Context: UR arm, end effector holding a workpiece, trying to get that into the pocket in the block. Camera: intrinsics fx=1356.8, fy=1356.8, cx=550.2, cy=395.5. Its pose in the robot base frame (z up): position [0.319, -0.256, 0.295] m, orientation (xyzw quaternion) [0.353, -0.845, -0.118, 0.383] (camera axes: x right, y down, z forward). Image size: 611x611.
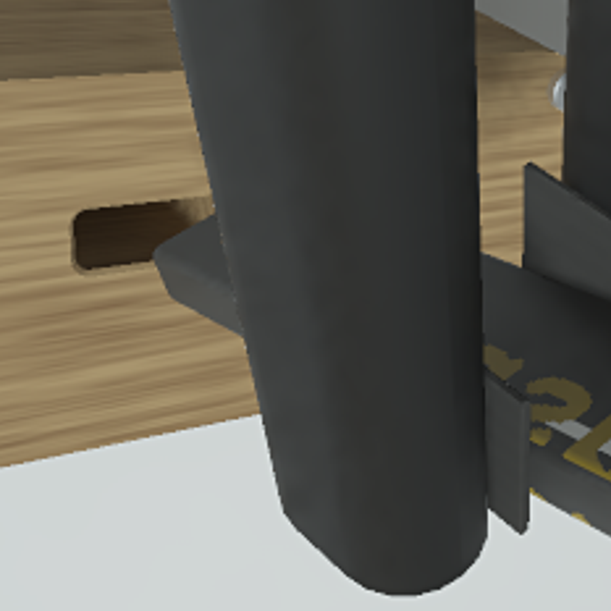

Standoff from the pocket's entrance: 23.5 mm
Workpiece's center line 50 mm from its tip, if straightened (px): (478, 478)
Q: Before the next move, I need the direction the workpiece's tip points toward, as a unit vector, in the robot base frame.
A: [0.00, 0.19, -0.98]
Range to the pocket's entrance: 17.3 cm
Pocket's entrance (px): (153, 234)
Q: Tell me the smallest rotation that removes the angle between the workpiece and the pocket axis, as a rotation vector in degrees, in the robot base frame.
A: [-11, 0, 0]
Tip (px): (229, 236)
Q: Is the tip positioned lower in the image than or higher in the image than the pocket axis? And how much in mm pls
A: Higher, 9.7 mm
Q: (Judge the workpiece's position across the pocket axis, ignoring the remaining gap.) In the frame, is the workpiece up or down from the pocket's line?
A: It's up from the line in the frame.
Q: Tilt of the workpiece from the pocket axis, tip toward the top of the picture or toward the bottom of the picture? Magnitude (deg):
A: Down, 6°
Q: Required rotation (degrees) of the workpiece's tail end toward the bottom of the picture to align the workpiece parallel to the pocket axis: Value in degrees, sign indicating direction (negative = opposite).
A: +6
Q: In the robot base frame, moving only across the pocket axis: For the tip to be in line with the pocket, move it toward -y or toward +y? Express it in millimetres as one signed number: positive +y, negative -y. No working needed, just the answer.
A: +6.3
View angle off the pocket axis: 31°
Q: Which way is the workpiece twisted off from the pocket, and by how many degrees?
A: Counterclockwise, 20°
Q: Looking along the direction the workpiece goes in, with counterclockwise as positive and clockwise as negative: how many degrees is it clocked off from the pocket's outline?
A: 20°
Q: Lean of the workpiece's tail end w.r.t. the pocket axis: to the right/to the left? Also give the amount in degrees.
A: Right, 9°
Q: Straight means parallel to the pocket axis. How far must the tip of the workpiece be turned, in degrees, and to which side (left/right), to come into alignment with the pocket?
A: 9 degrees, right
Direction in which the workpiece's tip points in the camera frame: [-0.69, -0.32, 0.65]
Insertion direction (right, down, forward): [-0.56, -0.47, 0.68]
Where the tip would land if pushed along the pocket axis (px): (148, 158)
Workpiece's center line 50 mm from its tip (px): (555, 385)
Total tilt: 11°
